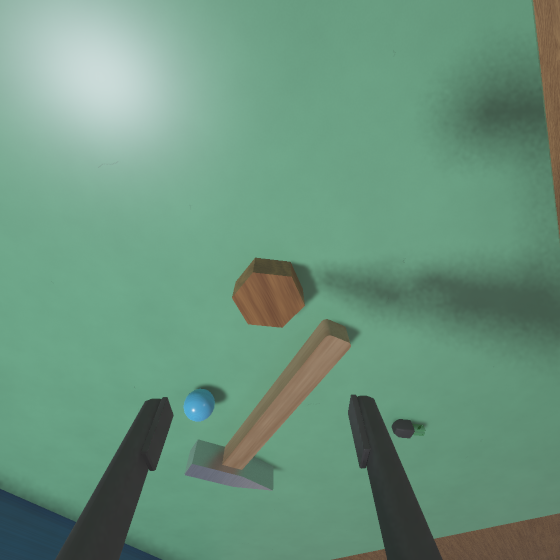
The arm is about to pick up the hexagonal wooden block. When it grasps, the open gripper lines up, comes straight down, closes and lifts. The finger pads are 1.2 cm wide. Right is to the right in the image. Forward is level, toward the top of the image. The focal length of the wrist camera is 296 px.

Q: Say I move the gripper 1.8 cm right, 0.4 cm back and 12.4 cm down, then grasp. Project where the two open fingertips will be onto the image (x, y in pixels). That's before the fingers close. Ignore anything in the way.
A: (246, 265) and (339, 264)

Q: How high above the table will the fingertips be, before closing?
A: 1.1 cm

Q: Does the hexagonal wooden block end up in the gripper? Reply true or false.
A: false
